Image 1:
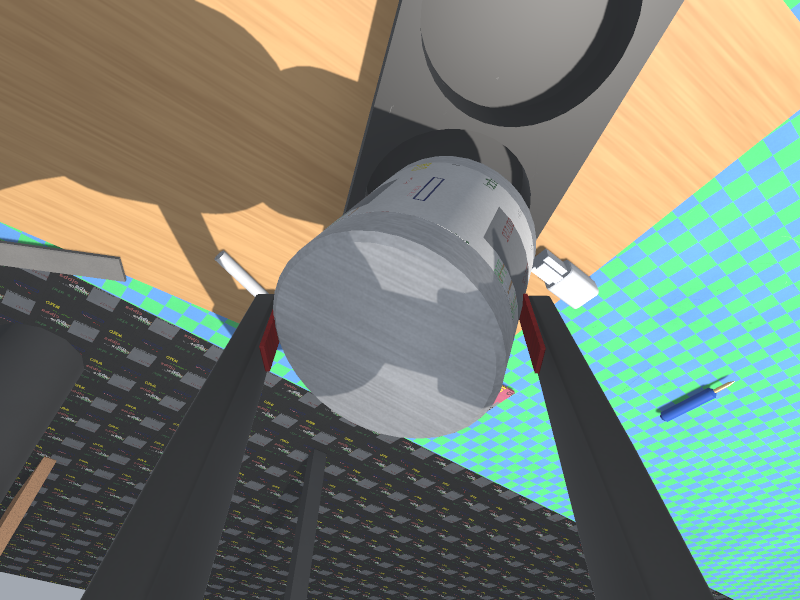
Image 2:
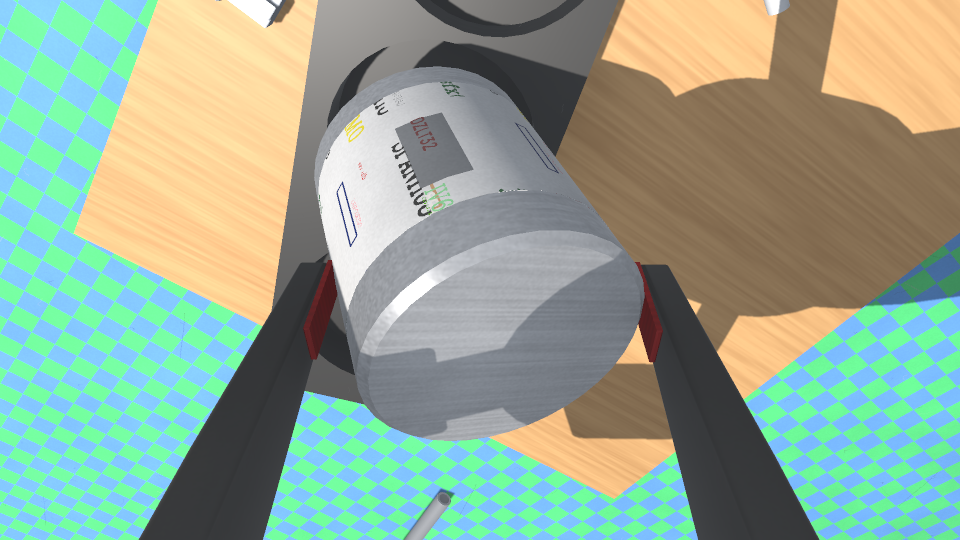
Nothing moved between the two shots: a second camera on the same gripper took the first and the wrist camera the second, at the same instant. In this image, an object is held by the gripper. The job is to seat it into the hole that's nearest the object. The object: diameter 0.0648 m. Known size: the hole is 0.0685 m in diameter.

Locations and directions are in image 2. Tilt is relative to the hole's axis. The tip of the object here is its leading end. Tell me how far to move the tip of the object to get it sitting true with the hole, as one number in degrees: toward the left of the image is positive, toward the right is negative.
-21.1°
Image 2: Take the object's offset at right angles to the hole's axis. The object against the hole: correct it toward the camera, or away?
away
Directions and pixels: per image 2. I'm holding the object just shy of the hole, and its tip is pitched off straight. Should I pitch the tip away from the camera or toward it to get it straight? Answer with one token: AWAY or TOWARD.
AWAY
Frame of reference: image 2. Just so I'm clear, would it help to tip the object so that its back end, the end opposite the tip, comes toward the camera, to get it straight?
Yes
